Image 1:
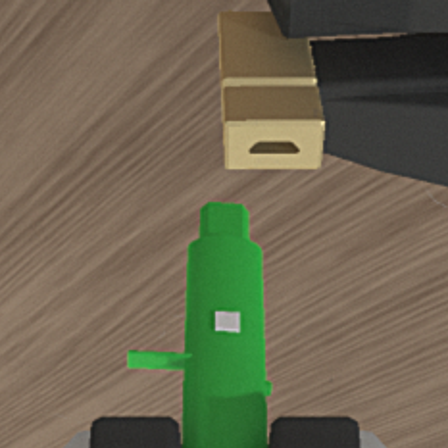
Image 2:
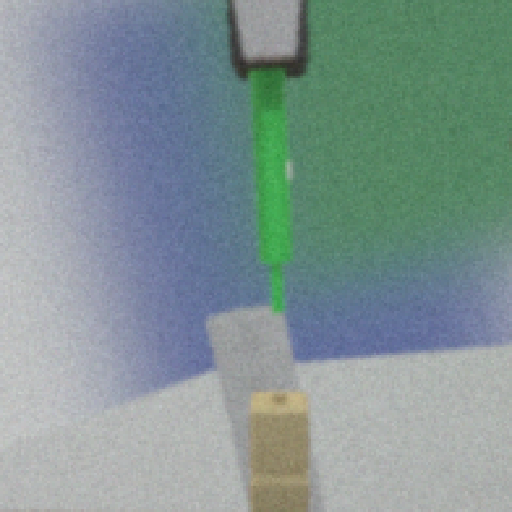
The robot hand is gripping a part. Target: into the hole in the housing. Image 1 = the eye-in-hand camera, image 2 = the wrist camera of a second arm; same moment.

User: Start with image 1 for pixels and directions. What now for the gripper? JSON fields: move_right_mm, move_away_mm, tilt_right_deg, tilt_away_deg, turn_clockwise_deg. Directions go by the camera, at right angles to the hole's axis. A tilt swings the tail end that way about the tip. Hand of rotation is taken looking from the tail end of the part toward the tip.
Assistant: {"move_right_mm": 5.1, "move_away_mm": 0.3, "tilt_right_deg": 2, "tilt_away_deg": -3, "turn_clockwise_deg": -6}
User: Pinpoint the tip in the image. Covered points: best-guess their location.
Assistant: (224, 206)
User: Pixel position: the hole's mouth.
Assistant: (274, 147)
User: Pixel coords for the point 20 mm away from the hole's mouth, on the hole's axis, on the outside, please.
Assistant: (290, 294)
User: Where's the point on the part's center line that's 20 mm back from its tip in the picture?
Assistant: (224, 385)
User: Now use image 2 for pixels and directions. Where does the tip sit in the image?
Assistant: (278, 312)
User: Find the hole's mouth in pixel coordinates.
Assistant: (279, 399)
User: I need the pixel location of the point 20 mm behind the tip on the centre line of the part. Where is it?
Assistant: (269, 124)
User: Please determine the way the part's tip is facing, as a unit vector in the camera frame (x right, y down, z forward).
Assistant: [0.05, 0.98, 0.18]
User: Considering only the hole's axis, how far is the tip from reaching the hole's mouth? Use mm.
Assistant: 8.7 mm
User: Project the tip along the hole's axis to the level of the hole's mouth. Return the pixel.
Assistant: (278, 390)
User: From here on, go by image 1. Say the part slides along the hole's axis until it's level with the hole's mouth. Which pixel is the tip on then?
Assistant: (222, 148)
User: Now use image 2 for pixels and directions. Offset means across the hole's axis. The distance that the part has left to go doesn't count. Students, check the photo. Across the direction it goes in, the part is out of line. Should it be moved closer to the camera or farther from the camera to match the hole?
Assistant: Closer
